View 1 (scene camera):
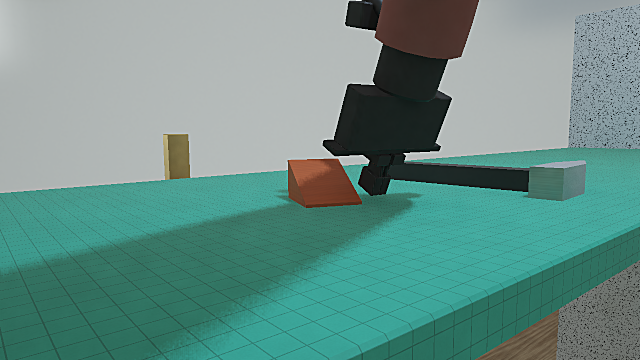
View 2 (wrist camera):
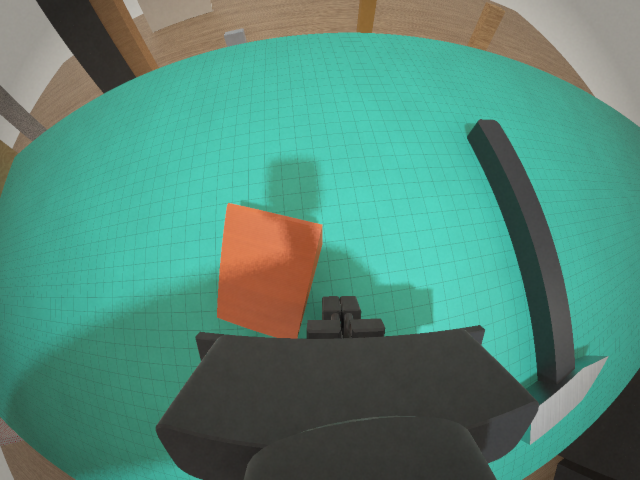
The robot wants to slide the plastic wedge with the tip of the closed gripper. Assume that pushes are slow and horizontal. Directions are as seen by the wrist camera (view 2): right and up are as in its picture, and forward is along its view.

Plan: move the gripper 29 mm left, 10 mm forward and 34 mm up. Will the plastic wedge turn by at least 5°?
Yes.

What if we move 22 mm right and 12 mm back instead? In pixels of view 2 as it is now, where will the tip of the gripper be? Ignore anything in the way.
(379, 319)

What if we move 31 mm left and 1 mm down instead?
(286, 316)

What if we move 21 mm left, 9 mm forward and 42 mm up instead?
(303, 243)
